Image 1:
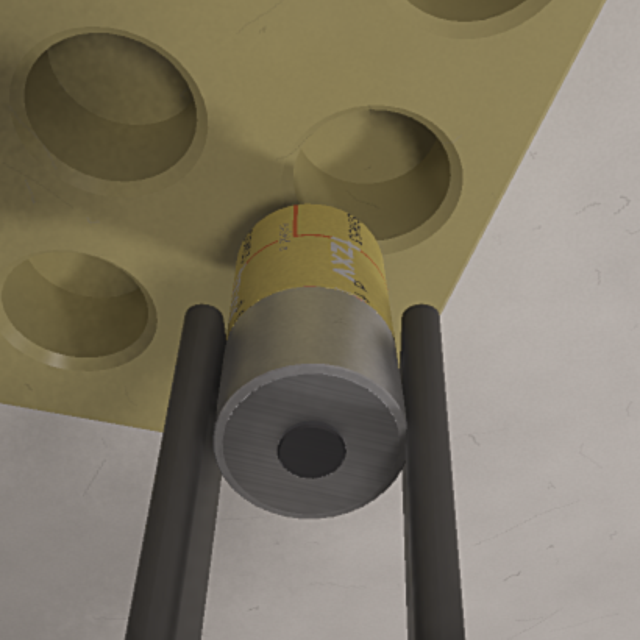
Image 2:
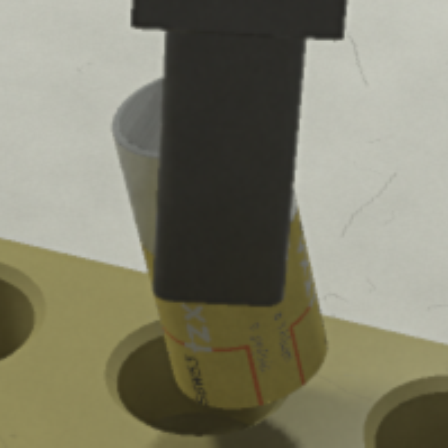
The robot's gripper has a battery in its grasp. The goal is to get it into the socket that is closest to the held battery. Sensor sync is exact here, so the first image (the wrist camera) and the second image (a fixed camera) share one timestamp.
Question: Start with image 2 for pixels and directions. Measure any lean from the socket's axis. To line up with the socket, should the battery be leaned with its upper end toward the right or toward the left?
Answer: Its upper end should be leaned toward the right.
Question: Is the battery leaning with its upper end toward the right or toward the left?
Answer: Its upper end is leaning toward the left.
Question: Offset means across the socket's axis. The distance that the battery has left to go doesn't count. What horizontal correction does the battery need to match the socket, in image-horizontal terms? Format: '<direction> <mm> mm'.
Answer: left 9 mm
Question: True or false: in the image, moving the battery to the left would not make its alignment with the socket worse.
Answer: True
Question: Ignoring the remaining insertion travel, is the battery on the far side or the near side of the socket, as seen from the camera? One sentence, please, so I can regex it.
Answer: It is on the near side.
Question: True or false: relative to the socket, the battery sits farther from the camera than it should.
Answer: False
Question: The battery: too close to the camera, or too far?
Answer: Too close
